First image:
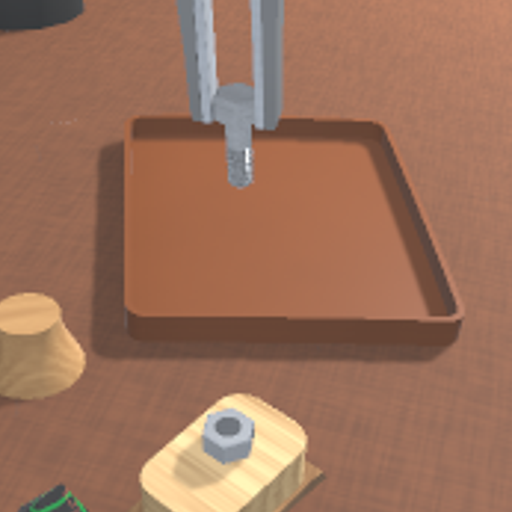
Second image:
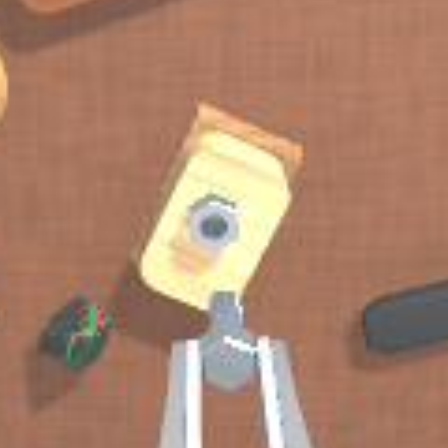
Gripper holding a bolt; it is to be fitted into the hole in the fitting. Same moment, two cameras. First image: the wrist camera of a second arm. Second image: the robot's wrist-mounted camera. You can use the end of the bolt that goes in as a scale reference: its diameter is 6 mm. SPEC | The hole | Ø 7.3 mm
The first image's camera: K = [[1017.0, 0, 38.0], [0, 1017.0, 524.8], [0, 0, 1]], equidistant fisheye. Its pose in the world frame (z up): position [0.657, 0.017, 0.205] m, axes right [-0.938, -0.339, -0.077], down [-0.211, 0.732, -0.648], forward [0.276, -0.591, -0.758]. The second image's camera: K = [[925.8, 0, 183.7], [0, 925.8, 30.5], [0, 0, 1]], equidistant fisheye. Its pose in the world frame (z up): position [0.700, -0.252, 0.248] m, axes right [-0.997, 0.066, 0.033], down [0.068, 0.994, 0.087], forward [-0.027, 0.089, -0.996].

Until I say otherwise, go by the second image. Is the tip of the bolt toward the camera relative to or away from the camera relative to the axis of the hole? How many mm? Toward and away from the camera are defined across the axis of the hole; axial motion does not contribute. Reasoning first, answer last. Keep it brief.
The second image: leading end at (225, 302), hole at (213, 227)
The first image: leading end at (240, 180), hole at (228, 426)
Let g be the gap along the axis, d the offset away from the second image's camera, and s the offset to the right in the second image
s ≈ 1.6 mm
In the second image it looks 14.3 mm out along the axis: 0.39 g + 0.92 d - 0.01 s = 14.3
In the first image it looks 56.6 mm out along the axis: 0.66 g - 0.73 d - 0.18 s = 56.6
Solving: g = 70.4 mm, d = -14.3 mm
=> 14.3 mm toward
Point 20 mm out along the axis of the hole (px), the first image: (227, 374)
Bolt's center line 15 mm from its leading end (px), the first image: (238, 125)
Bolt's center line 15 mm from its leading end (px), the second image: (227, 341)
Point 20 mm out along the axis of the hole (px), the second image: (215, 258)
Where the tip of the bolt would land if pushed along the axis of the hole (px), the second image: (216, 177)
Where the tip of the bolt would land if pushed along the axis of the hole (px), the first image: (244, 390)

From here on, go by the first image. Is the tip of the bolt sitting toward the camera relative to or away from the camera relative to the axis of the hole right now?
Away

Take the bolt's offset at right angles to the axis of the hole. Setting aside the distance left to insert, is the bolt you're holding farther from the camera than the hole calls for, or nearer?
Farther
